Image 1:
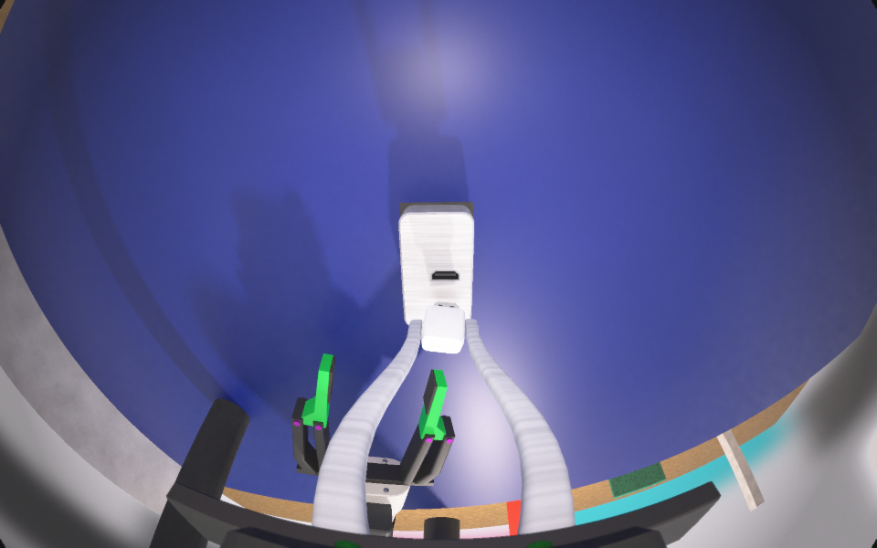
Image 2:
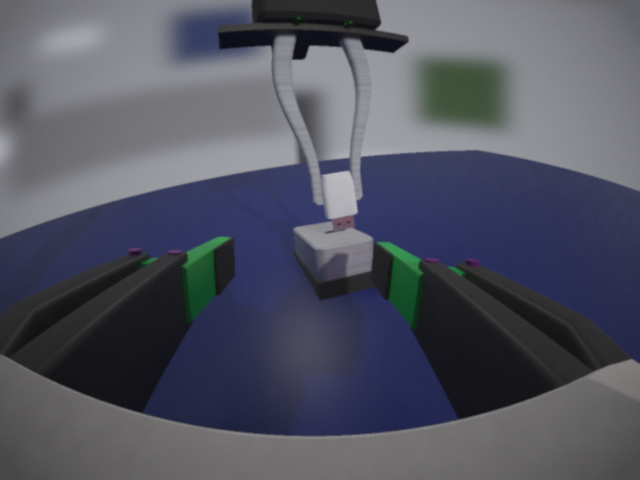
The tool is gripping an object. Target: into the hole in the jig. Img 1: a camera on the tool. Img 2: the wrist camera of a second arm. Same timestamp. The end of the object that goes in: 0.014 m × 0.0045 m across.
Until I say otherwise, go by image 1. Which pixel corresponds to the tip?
(446, 305)
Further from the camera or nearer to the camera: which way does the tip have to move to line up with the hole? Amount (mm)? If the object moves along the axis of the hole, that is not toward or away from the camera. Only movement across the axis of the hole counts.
nearer, 16 mm
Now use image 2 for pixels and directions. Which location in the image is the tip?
(343, 228)
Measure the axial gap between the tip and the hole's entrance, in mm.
5 mm
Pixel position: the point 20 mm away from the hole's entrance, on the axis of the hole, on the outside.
(332, 203)
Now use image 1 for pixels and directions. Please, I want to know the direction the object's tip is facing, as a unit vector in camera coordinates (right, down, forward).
[0.08, -0.40, 0.91]
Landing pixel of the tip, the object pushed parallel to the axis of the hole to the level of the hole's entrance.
(446, 301)
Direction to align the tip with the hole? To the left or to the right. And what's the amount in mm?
0 mm
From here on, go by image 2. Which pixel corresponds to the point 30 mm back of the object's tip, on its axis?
(336, 182)
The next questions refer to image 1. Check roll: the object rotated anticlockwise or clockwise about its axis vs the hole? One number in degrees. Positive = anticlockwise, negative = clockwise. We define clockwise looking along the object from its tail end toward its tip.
-5
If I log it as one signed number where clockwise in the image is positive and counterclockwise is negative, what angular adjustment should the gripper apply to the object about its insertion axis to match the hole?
-5°
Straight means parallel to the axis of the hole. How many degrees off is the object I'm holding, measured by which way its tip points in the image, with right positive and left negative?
4°
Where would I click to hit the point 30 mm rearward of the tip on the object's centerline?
(442, 337)
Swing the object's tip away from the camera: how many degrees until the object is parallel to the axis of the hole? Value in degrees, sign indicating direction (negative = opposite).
1
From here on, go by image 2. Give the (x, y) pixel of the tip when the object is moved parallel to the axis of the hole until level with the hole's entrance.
(344, 235)
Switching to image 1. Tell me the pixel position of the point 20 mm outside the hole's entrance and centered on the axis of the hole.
(445, 291)
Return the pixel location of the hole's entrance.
(445, 275)
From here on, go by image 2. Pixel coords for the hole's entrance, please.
(334, 231)
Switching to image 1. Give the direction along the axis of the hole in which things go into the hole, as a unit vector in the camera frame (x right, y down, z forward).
[0.01, -0.39, 0.92]
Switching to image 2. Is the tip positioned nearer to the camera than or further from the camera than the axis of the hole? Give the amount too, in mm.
nearer, 15 mm
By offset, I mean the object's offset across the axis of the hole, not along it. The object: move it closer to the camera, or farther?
Farther
